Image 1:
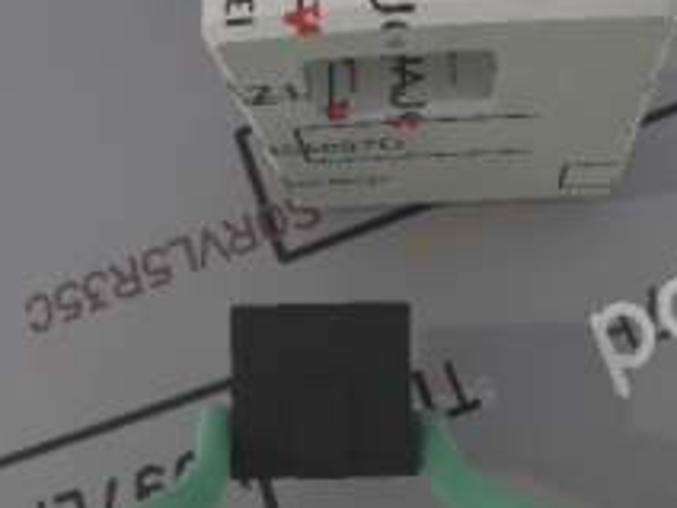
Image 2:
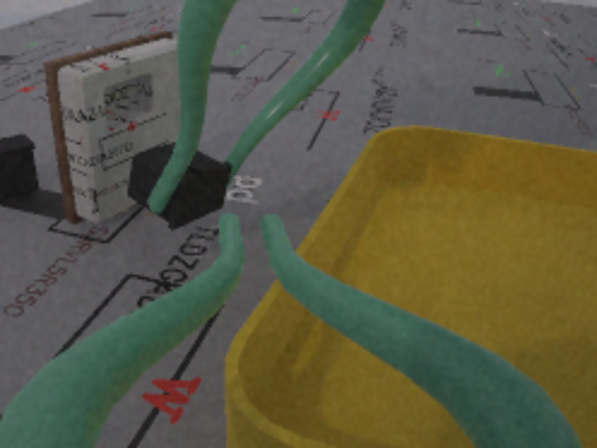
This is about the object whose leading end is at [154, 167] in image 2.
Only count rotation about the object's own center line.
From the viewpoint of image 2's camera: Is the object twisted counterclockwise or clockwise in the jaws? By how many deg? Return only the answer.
7° counterclockwise
